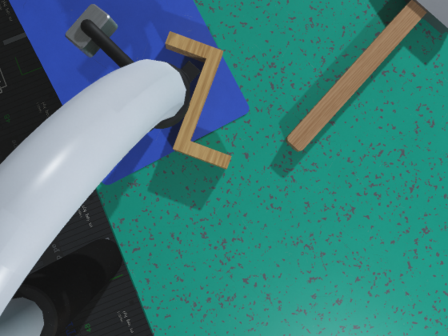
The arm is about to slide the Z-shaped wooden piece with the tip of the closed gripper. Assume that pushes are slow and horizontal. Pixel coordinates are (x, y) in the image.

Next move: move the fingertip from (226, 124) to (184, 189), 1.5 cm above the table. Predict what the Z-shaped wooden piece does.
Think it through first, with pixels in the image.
In the image, it goes mostly down.
The center of mass is at (198, 101).
The push's line passes right of the center of mass.
Pushing down, right of the center of mass, turns it clockwise.
Answer: It slides, and turns clockwise by about 25° (seen from above).
